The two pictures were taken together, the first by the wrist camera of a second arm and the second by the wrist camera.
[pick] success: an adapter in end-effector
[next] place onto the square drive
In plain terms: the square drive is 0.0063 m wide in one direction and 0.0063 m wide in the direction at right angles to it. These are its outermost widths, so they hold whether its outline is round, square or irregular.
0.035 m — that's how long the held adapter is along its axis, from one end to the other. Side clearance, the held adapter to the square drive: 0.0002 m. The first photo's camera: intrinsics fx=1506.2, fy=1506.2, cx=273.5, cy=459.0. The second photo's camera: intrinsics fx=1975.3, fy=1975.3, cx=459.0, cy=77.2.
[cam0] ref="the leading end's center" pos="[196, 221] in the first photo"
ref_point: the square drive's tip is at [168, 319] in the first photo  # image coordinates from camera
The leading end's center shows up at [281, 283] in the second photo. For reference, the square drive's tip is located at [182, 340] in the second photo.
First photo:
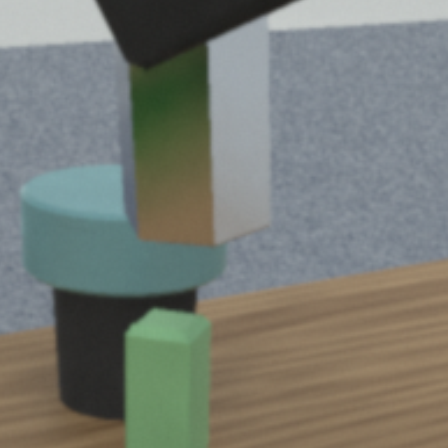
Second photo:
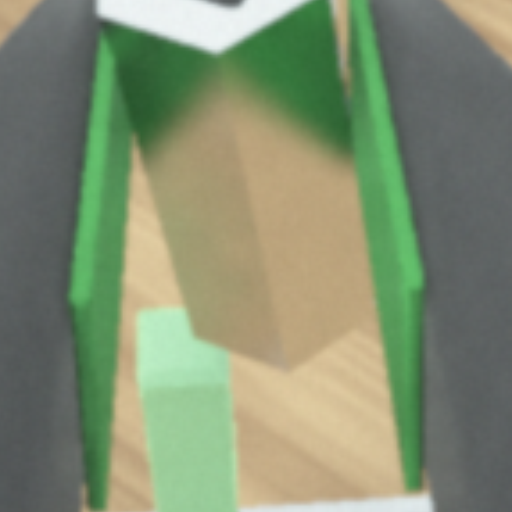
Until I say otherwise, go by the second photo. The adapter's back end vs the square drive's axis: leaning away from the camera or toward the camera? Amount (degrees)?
away, 1°
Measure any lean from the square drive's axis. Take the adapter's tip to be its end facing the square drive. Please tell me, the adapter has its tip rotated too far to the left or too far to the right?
Too far to the right.
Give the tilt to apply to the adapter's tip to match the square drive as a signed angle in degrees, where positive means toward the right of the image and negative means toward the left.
-6°
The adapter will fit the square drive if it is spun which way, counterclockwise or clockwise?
counterclockwise
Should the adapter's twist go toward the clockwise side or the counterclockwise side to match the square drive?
counterclockwise
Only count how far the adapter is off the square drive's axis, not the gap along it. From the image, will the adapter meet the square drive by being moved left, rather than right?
Yes
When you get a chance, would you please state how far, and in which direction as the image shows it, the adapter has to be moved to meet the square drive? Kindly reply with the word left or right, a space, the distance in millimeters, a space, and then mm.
left 7.1 mm
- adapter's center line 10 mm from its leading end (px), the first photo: [192, 115]
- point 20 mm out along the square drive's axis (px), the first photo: [170, 97]
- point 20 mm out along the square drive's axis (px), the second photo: [167, 184]
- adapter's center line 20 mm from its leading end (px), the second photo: [245, 110]
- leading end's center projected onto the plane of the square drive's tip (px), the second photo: [282, 336]
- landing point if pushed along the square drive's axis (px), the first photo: [195, 297]
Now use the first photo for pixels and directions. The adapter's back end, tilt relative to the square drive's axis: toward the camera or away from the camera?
toward
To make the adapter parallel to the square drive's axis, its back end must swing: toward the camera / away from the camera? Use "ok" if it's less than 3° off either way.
away
